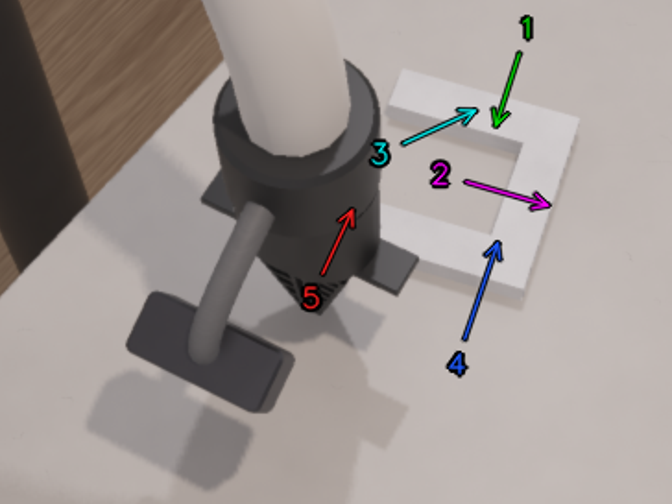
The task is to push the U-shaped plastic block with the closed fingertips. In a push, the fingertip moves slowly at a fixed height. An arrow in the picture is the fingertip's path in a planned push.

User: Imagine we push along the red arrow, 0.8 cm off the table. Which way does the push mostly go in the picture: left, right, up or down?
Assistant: up

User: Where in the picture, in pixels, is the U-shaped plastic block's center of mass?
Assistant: (476, 186)

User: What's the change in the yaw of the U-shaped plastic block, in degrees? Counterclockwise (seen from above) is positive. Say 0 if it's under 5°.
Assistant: -13
